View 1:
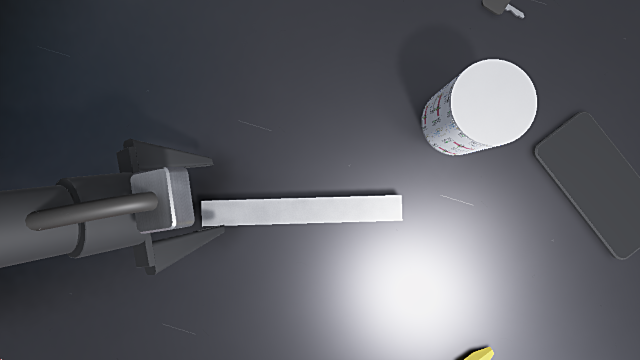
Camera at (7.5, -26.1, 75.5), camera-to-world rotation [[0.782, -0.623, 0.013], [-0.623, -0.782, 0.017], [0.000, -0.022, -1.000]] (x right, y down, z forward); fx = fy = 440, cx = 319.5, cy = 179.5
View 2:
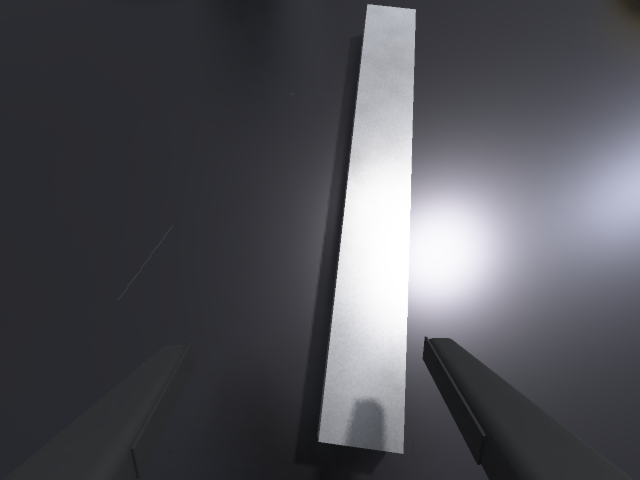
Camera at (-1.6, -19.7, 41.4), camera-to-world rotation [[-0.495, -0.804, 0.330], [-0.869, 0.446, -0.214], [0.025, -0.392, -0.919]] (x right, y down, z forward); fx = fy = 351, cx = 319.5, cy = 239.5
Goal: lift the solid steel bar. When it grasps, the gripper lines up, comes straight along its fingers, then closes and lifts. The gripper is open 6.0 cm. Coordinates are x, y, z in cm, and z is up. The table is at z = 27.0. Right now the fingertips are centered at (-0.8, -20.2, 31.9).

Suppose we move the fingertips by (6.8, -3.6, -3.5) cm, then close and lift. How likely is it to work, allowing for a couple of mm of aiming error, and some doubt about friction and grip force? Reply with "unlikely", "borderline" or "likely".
unlikely
